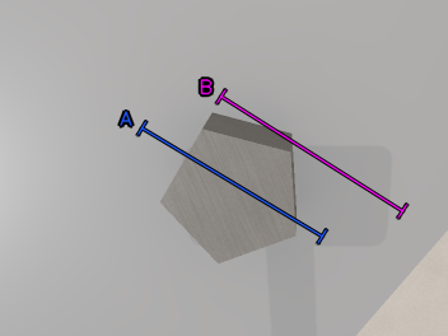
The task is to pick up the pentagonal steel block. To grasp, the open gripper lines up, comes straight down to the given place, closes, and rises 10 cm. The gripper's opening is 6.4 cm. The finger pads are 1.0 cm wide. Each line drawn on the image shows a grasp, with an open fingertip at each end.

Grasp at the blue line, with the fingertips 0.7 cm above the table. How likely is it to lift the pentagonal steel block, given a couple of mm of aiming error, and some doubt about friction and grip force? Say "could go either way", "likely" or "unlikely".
likely
